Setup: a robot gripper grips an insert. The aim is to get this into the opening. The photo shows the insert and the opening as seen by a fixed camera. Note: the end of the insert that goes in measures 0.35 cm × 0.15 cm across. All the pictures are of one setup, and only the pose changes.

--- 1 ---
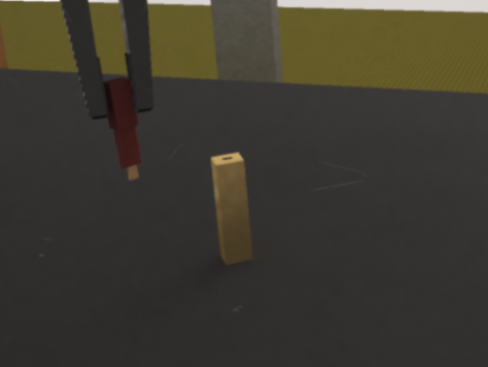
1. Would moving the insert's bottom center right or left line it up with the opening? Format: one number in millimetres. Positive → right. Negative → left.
33
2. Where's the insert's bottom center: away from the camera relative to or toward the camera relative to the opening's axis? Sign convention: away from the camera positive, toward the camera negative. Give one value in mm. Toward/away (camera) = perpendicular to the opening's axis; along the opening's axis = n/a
-10
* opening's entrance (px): (227, 158)
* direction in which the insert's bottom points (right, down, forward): [0.10, 0.96, 0.26]

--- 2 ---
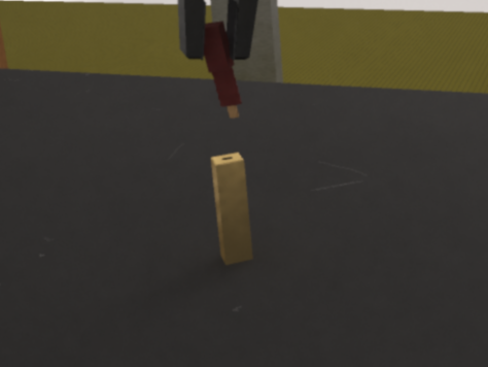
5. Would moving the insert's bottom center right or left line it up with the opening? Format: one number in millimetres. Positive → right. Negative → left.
-4
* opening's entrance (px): (227, 158)
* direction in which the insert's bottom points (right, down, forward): [0.18, 0.91, 0.37]

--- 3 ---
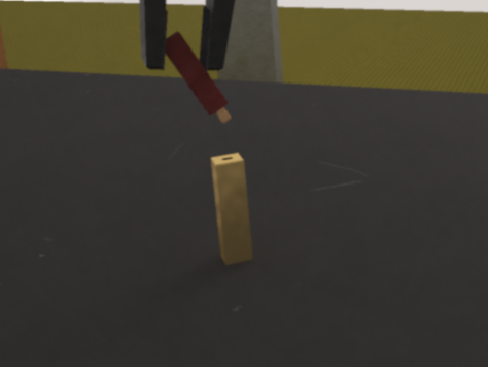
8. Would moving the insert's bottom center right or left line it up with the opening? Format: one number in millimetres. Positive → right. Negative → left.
-1
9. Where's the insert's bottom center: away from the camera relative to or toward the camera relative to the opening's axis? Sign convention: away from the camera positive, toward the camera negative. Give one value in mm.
-7
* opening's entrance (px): (227, 158)
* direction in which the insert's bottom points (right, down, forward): [0.50, 0.80, 0.34]

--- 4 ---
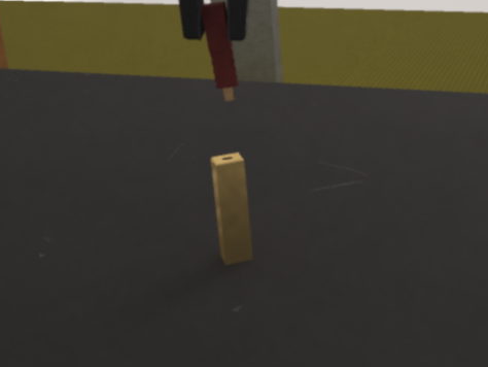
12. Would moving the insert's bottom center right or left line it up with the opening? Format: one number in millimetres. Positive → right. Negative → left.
-3
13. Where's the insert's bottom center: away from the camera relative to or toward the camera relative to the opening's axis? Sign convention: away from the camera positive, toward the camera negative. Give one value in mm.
1
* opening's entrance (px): (227, 158)
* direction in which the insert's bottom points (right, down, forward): [0.11, 0.95, 0.29]

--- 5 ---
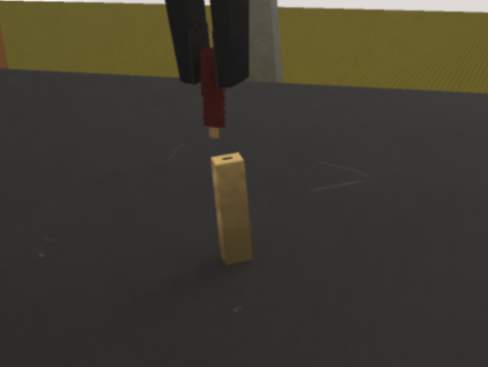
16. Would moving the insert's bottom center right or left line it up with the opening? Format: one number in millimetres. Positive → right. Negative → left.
4
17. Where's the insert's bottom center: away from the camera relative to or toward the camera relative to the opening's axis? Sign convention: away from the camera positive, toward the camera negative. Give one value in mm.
4
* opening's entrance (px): (227, 158)
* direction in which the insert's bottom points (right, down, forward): [-0.08, 0.86, 0.50]
